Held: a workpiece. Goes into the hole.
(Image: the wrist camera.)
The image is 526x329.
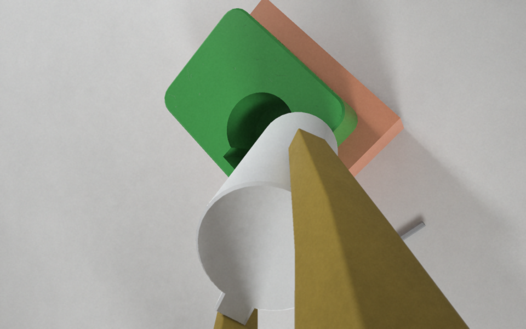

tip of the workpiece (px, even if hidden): (298, 150)
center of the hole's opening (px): (259, 129)
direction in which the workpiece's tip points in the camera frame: [0.17, -0.30, 0.94]
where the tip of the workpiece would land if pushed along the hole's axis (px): (301, 150)
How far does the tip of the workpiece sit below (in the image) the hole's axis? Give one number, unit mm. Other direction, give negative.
7.2
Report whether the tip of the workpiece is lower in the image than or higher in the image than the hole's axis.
lower
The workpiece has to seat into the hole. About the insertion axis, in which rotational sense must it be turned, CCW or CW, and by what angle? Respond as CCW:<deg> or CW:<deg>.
CW:15
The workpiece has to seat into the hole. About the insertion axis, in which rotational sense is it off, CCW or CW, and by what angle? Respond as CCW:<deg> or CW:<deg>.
CCW:15
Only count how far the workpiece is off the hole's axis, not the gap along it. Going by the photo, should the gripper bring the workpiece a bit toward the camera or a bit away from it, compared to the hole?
A bit away from the camera, 23.7 mm.
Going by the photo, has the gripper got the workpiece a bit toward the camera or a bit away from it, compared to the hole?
A bit toward the camera, 23.7 mm.
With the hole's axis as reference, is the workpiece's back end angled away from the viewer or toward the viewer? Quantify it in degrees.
toward, 14°
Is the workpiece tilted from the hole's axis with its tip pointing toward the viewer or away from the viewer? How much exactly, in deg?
away, 14°
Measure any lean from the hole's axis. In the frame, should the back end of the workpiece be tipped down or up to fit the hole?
up
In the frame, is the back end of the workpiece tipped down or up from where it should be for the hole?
down
